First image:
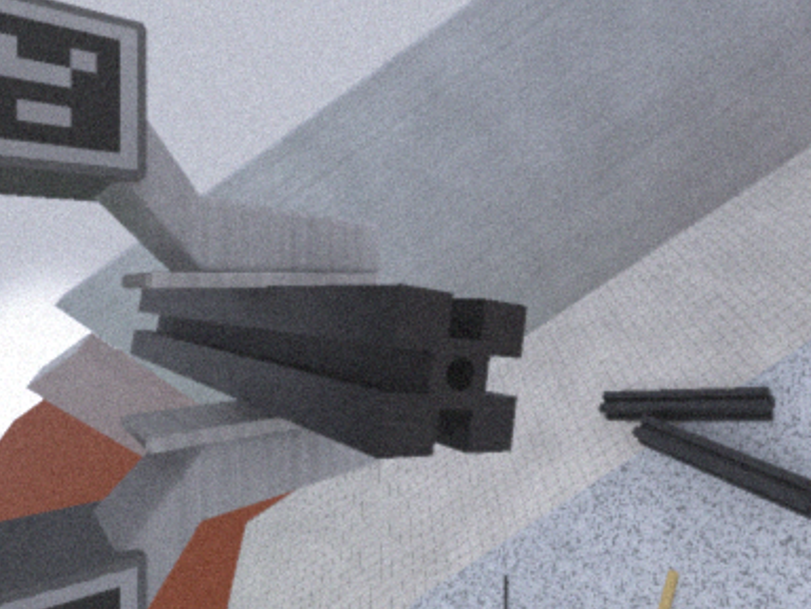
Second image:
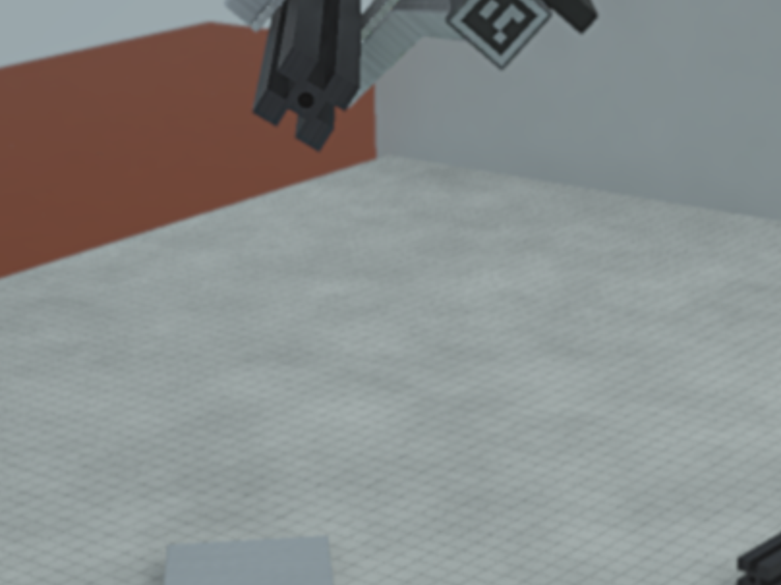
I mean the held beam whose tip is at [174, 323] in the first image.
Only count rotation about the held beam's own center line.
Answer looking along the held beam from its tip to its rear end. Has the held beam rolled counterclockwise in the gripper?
Yes

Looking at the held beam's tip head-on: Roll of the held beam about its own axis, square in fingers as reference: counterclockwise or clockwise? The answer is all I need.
Counterclockwise

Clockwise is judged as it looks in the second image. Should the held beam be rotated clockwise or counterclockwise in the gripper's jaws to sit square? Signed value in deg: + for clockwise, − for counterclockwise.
9

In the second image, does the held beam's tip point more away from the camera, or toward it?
Toward
